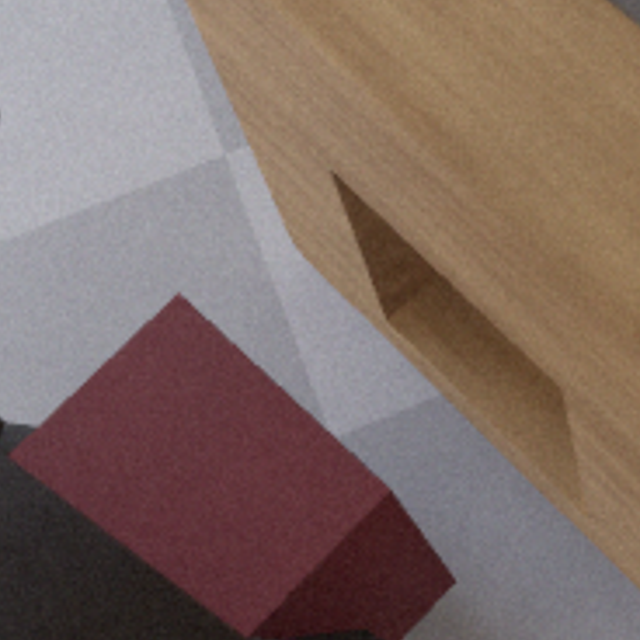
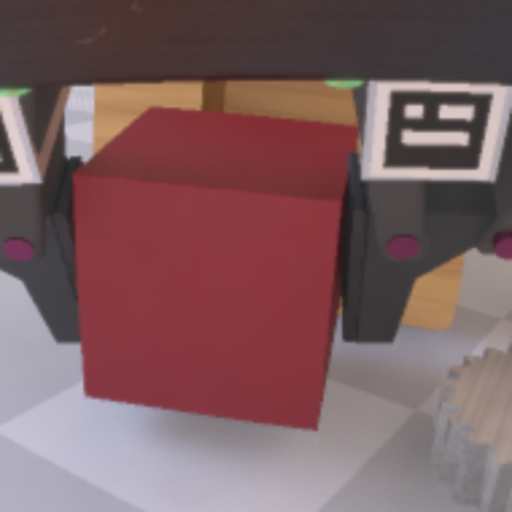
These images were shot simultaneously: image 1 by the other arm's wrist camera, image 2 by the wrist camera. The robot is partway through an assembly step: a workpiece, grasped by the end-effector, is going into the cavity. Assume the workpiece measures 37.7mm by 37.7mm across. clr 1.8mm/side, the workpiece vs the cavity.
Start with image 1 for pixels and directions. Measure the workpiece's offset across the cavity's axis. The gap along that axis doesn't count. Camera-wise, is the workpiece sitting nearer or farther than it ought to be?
farther
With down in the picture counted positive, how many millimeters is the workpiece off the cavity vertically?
-3 mm
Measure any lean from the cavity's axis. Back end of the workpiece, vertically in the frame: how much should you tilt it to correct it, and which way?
5°, up
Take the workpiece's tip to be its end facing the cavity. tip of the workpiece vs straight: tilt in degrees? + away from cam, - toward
-3°
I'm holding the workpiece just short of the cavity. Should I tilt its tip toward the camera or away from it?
Away from the camera.
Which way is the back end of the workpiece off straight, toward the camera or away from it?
Away from the camera, by 3°.
